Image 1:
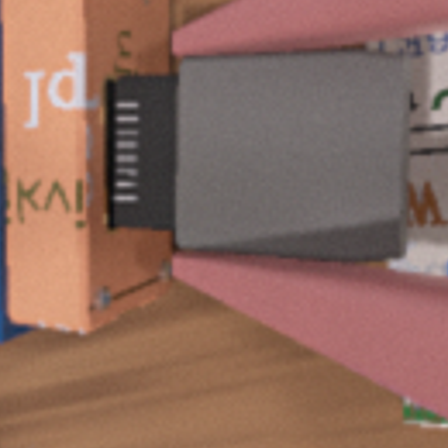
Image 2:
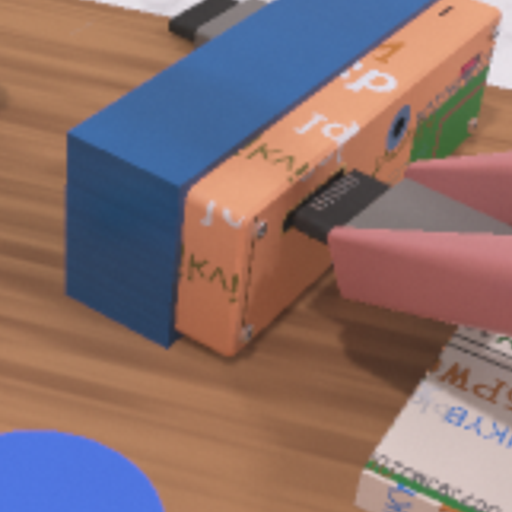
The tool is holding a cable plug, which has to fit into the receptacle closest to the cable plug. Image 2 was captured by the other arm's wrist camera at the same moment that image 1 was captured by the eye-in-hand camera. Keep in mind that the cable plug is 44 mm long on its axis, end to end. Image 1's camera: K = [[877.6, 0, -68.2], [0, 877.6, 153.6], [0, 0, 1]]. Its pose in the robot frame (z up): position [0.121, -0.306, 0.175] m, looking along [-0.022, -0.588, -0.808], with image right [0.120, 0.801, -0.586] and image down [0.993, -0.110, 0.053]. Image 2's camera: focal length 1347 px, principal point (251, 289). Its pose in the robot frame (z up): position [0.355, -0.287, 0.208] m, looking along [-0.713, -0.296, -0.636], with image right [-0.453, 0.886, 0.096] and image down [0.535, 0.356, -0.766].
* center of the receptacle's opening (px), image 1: (111, 154)
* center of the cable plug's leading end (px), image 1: (120, 151)
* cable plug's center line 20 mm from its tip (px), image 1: (237, 153)
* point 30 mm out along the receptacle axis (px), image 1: (290, 156)
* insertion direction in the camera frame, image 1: [-0.81, -0.01, 0.59]
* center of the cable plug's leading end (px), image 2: (324, 197)
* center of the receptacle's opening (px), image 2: (314, 199)
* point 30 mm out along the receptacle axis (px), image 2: (431, 253)
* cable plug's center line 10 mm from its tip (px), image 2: (362, 216)
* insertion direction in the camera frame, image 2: [-0.83, -0.42, 0.38]
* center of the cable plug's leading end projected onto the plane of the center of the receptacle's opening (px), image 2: (316, 194)
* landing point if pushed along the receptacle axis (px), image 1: (108, 151)
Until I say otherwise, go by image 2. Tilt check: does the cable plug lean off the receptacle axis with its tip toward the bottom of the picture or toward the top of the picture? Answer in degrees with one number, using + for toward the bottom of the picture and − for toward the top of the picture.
-1.0
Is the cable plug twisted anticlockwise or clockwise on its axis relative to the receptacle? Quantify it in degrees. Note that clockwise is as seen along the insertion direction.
3.0 degrees clockwise
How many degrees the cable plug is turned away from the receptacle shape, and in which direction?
3.0° clockwise
